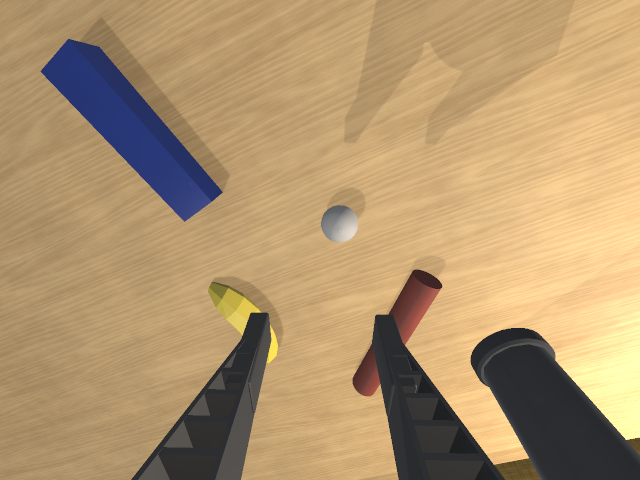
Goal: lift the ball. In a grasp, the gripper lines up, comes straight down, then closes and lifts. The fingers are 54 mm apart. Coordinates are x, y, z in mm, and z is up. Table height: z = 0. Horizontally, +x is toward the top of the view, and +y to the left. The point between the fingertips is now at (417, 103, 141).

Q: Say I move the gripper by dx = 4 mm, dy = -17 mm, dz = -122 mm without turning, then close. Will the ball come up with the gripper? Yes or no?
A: Yes

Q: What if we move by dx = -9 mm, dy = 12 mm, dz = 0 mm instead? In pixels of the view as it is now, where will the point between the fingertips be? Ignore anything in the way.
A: (300, 340)

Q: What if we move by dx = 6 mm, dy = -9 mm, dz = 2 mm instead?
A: (339, 322)

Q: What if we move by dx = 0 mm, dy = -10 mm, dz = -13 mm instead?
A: (339, 311)

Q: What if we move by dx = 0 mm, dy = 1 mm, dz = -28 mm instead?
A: (320, 294)

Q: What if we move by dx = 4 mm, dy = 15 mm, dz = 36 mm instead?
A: (282, 385)

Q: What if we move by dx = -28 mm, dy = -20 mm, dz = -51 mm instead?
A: (349, 306)

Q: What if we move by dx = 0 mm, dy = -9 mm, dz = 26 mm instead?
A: (341, 371)

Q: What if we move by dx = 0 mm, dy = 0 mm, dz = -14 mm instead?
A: (322, 310)
